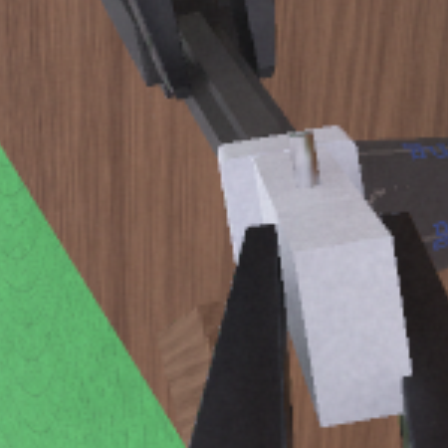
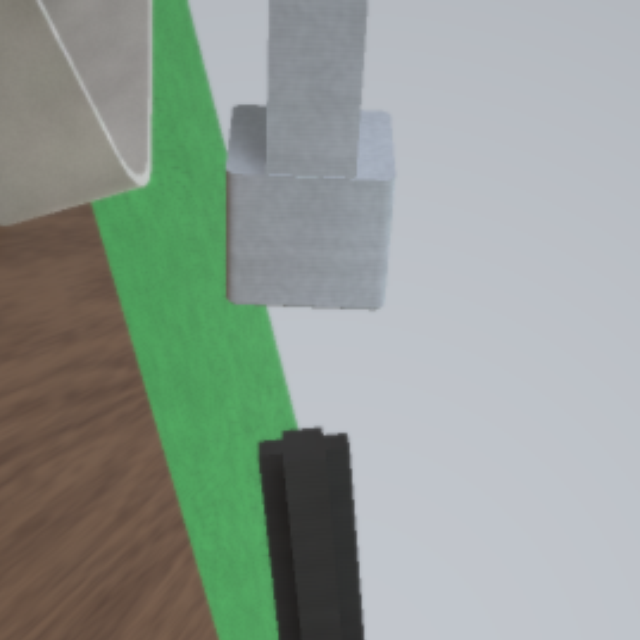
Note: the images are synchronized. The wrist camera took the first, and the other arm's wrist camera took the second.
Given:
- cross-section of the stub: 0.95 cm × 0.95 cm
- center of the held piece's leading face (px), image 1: (289, 197)
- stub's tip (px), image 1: (272, 169)
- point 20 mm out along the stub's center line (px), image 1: (313, 232)
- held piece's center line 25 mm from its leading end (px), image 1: (309, 238)
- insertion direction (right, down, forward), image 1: [-0.23, -0.41, 0.88]
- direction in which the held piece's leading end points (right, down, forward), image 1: [-0.07, -0.20, 0.98]
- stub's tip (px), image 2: (303, 444)
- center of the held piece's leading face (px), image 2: (305, 269)
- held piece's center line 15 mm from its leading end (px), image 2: (312, 109)
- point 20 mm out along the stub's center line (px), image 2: (284, 247)
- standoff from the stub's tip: 18.7 mm
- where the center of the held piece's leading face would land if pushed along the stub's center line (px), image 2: (322, 457)
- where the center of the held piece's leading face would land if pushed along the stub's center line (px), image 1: (252, 140)
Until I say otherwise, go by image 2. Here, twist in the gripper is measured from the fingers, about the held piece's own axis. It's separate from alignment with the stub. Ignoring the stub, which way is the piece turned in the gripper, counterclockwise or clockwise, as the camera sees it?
It's turned counterclockwise in the gripper.
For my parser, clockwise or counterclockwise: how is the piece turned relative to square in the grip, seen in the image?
counterclockwise
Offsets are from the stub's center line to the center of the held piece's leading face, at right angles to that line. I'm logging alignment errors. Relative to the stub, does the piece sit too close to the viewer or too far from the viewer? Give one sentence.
It sits too close to the viewer.
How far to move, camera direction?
4.5 mm away from the camera.
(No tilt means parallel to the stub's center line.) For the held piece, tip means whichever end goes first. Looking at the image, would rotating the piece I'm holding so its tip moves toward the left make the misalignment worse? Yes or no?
Yes
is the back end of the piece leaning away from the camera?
no
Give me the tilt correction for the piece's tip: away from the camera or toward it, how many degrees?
Toward the camera, 15°
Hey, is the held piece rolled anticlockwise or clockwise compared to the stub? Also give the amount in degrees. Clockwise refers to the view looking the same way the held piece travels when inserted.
3° clockwise
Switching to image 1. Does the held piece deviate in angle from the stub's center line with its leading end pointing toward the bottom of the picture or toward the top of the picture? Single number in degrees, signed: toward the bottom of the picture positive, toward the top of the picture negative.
13
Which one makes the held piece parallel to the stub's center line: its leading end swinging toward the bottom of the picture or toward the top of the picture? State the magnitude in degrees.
13° up
